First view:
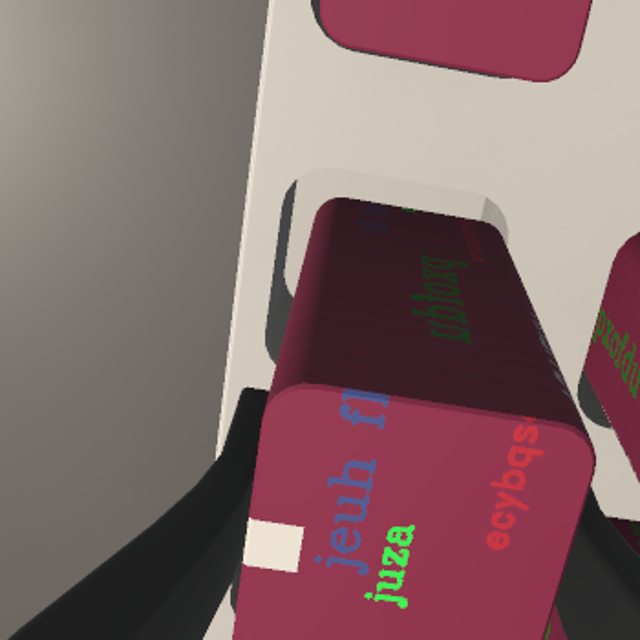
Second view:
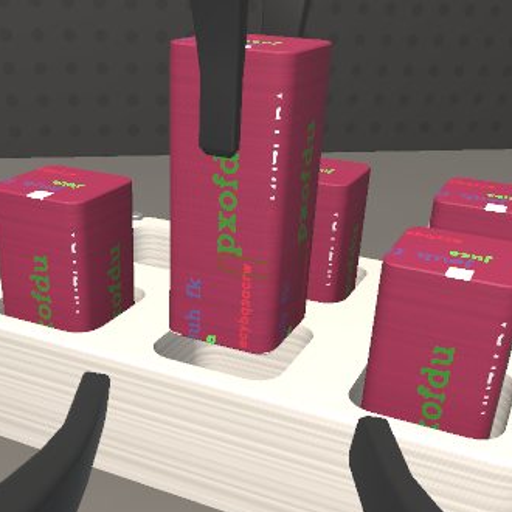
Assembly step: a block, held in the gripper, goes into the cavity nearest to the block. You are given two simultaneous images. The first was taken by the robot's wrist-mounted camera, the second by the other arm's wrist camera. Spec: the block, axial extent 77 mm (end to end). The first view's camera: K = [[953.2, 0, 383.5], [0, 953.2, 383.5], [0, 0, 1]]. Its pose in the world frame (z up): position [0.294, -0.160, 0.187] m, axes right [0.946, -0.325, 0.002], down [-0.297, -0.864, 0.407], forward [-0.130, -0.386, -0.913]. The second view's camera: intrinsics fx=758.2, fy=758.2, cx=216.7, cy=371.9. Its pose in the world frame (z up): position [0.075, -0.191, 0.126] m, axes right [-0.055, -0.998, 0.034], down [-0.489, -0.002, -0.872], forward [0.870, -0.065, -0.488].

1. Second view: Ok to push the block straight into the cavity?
Yes. It's lined up and straight, so guide it straight in.
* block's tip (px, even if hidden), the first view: [397, 299]
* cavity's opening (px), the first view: [384, 289]
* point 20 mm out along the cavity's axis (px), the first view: [384, 329]
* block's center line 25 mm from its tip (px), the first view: [399, 353]
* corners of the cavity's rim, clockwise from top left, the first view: [288, 159], [518, 199], [469, 406], [259, 373]
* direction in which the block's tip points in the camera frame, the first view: [0.00, -0.41, 0.91]
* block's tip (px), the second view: [238, 322]
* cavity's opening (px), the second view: [235, 340]
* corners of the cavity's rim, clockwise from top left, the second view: [142, 351], [204, 302], [320, 328], [272, 386]
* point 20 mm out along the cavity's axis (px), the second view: [238, 277]
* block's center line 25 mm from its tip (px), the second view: [242, 242]
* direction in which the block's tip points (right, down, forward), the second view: [-0.03, 0.87, 0.49]
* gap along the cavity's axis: 4.6 mm
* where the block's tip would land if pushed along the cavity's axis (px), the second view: [237, 336]
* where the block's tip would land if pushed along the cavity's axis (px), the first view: [396, 291]

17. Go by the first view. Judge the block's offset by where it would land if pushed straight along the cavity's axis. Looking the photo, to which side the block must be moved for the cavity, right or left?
Left

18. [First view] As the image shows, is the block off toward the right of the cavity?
Yes
